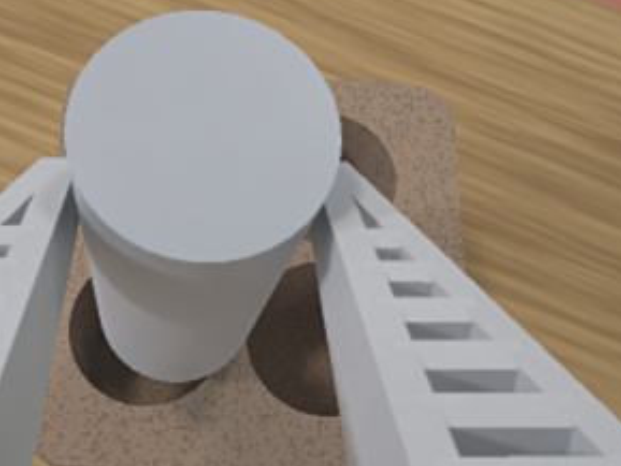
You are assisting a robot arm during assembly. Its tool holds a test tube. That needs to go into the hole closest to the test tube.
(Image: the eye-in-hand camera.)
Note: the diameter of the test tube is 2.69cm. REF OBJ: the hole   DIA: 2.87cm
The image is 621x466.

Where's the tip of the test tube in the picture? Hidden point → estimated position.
(177, 305)

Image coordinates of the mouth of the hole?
(148, 325)

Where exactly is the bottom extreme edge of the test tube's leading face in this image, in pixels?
(174, 374)

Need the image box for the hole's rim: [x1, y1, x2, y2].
[68, 251, 226, 406]

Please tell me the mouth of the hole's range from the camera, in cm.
16.0 cm

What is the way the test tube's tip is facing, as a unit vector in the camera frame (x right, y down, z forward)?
[-0.11, 0.38, 0.92]

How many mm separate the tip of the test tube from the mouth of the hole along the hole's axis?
Can't tell exactly when looking along the axis: about 0 to 11 mm. A side view would help.

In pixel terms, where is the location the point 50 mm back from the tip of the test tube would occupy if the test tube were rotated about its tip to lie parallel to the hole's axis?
(171, 199)

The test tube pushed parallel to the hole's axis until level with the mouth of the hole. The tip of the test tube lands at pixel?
(177, 314)

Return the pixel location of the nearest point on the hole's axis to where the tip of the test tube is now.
(146, 317)

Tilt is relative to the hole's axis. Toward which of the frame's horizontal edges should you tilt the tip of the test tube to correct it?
Toward the bottom edge

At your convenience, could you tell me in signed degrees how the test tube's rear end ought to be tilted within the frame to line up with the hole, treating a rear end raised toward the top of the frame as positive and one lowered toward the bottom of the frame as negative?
+2°

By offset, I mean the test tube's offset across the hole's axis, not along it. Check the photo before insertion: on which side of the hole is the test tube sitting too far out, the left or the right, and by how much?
The right, 5.3 mm

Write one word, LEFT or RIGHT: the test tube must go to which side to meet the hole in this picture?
LEFT

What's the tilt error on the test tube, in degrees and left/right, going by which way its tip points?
3° left

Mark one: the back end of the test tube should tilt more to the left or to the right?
left

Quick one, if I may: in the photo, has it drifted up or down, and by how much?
Up, 2.2 mm

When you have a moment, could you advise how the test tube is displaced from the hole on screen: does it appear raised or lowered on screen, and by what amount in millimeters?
Raised, 2.2 mm
